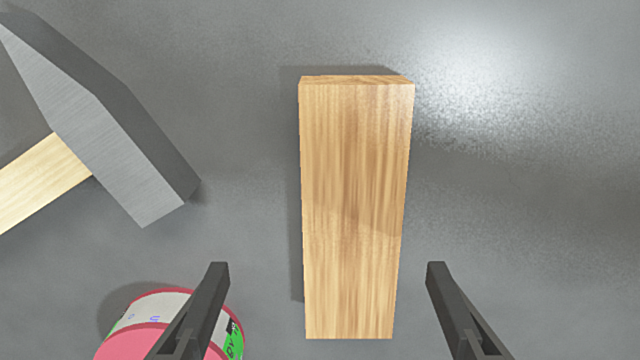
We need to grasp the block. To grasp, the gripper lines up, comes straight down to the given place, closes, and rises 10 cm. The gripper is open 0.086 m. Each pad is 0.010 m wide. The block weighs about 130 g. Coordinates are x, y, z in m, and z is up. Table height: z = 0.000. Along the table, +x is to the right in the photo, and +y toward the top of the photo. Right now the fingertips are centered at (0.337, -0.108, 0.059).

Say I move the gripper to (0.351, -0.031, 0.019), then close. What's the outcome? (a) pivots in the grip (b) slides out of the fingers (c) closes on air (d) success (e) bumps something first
d
